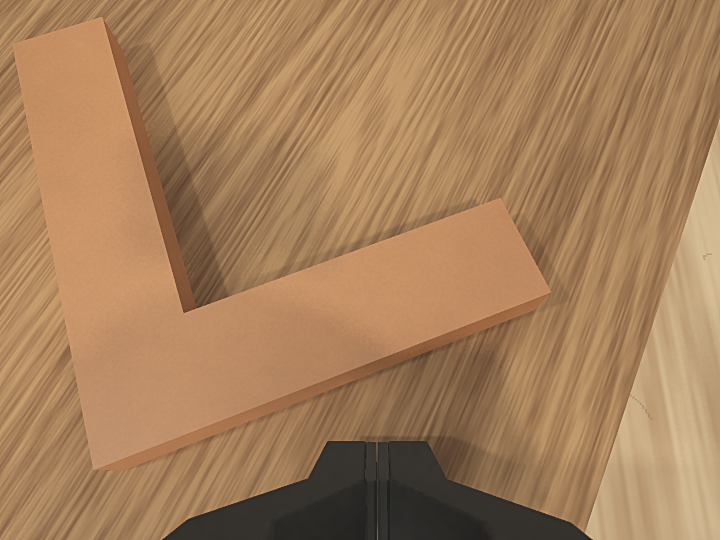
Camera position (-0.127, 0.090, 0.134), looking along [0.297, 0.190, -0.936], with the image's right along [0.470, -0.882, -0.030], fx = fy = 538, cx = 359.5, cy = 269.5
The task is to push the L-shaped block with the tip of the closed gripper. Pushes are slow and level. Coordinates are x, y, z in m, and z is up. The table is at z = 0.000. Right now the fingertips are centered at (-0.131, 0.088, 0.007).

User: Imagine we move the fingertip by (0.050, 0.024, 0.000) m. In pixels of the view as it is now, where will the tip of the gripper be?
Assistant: (381, 258)

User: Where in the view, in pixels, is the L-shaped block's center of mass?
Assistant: (208, 253)

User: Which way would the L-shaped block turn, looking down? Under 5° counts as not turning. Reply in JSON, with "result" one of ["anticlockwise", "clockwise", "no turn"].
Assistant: {"result": "anticlockwise"}
